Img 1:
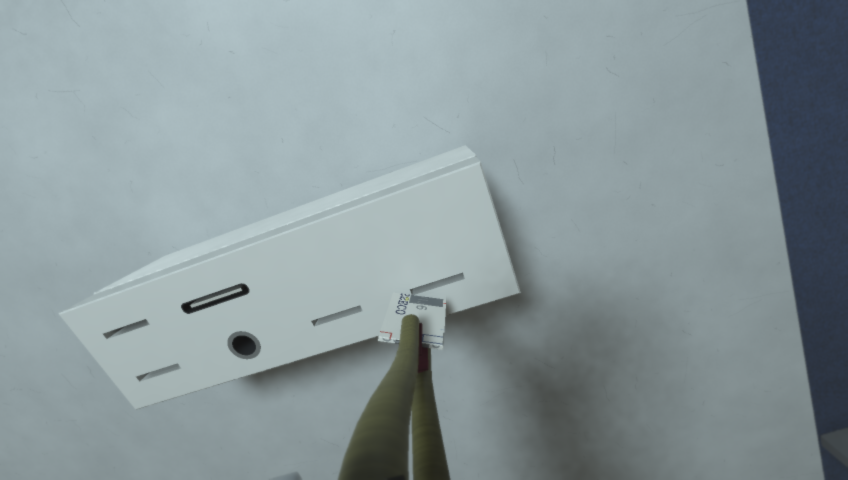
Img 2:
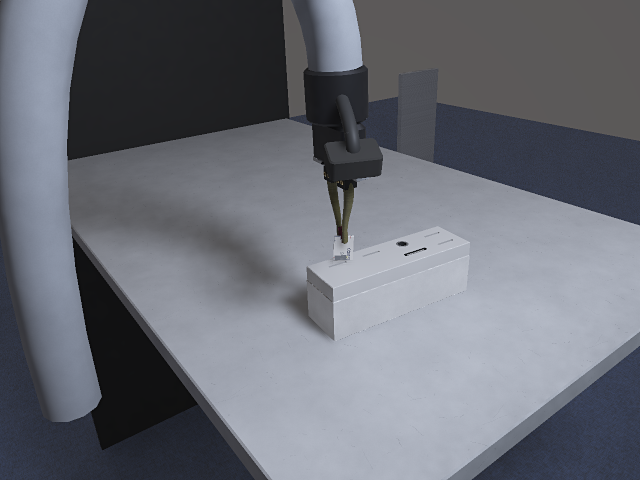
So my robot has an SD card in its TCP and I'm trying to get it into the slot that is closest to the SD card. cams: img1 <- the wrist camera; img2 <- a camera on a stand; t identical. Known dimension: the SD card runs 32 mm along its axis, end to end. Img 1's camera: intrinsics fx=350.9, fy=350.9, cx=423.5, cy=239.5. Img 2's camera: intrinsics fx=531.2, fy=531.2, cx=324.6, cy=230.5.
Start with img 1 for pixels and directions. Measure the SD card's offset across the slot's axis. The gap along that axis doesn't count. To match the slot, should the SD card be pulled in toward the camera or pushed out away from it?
Pulled in

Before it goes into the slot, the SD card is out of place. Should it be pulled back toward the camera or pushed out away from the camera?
Pulled back

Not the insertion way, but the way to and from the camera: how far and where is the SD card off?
6.0 mm too far from the camera

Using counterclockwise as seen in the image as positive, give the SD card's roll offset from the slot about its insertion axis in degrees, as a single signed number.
-26

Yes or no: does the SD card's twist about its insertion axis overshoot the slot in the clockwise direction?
Yes

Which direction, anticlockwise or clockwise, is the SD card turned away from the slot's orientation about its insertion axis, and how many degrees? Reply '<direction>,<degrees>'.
clockwise,26

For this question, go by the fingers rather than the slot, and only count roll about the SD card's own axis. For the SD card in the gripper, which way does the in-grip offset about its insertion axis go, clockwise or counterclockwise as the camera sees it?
clockwise

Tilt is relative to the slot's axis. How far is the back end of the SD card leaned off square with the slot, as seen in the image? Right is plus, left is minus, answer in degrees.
-4°

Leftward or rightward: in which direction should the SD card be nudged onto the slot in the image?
Rightward
